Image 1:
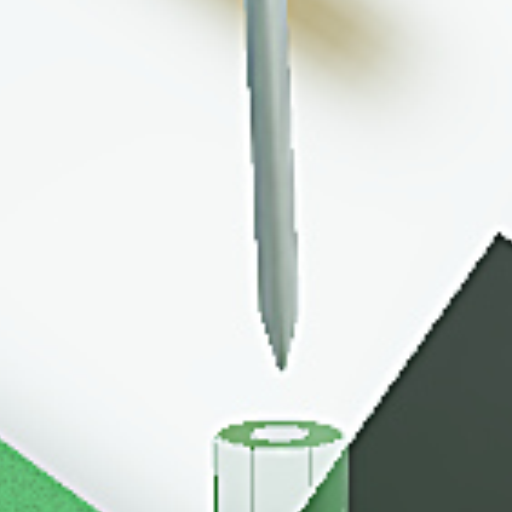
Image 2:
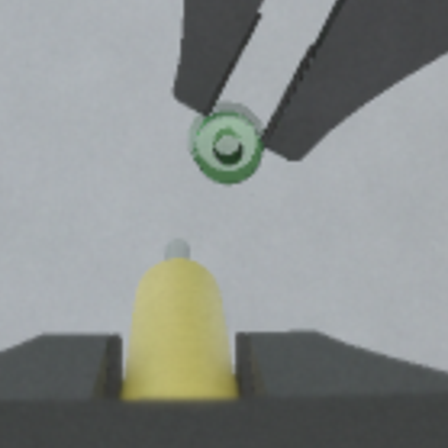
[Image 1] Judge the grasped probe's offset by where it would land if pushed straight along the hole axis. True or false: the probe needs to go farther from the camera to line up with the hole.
False
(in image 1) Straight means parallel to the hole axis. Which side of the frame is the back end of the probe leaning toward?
Left
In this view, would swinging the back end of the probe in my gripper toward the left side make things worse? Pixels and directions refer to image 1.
Yes
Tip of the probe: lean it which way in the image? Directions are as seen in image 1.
Left
